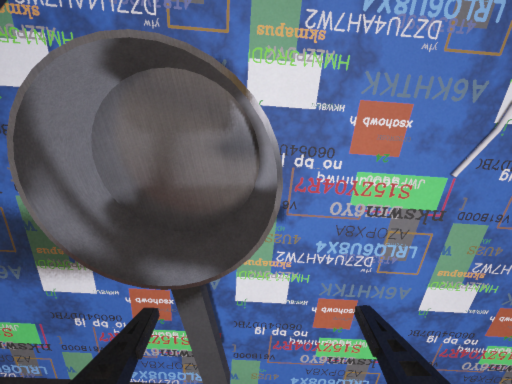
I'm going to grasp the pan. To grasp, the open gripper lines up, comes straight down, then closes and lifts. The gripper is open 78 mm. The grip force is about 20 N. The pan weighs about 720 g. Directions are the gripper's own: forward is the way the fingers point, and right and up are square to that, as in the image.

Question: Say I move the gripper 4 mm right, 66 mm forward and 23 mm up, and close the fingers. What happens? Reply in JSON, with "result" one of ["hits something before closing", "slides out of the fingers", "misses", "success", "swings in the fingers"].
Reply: {"result": "misses"}

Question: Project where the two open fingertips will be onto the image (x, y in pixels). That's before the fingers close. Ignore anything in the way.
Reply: [197, 194] and [326, 193]
